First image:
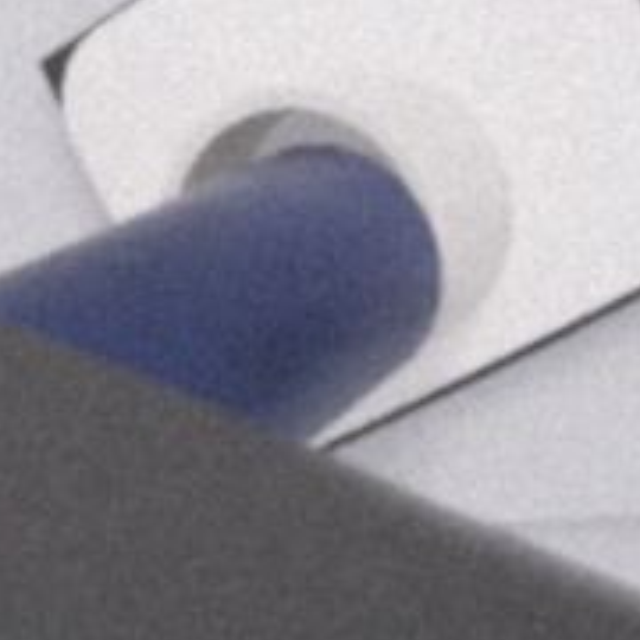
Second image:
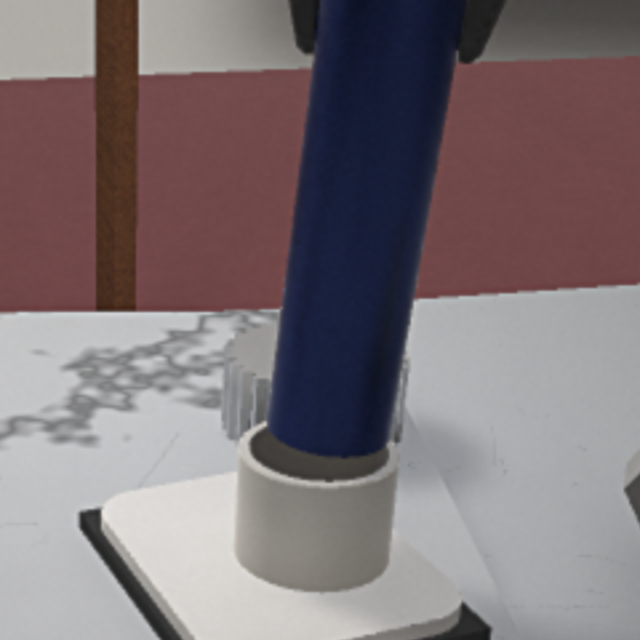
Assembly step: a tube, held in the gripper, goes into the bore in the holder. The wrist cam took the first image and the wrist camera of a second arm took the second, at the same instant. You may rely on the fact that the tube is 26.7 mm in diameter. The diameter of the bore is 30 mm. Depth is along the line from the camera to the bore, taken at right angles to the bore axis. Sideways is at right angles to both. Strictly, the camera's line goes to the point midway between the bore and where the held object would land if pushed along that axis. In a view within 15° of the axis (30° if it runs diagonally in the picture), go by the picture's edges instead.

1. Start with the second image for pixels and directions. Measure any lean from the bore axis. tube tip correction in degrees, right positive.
4
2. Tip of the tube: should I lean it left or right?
Right.
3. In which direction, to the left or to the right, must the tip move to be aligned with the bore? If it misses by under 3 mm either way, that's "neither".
neither
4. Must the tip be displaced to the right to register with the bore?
no
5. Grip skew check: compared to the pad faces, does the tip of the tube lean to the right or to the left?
left
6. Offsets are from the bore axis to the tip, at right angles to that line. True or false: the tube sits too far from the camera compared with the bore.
True
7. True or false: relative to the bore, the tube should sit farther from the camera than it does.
False
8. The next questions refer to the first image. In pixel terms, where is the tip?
(324, 269)
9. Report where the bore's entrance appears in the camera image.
(294, 246)
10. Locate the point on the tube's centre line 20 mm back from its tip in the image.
(243, 318)
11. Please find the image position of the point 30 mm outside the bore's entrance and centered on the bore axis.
(166, 299)
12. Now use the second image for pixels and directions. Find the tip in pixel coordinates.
(327, 428)
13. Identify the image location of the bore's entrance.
(318, 448)
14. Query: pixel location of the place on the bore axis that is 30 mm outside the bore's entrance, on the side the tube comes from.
(328, 318)
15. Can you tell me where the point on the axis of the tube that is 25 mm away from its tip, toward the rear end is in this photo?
(344, 321)
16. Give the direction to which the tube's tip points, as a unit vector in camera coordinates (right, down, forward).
[-0.07, 0.88, 0.46]
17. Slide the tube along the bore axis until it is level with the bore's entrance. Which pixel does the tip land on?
(327, 439)
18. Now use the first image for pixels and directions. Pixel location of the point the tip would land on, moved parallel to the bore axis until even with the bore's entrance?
(334, 264)
